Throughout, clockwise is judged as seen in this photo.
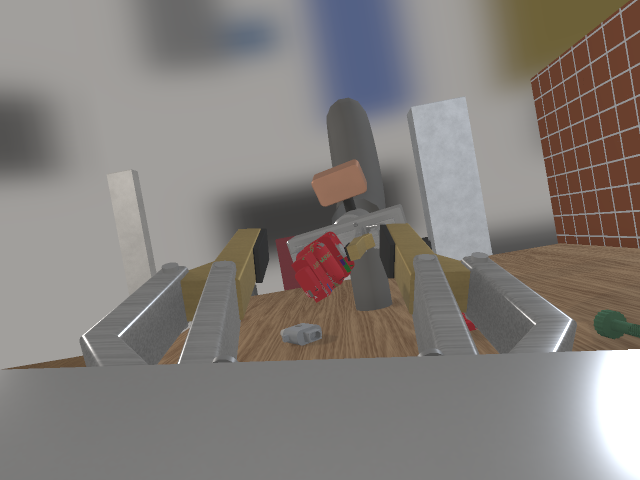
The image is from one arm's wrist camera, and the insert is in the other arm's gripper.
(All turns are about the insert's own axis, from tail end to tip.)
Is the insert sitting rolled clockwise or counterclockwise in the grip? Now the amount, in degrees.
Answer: counterclockwise, 16 degrees
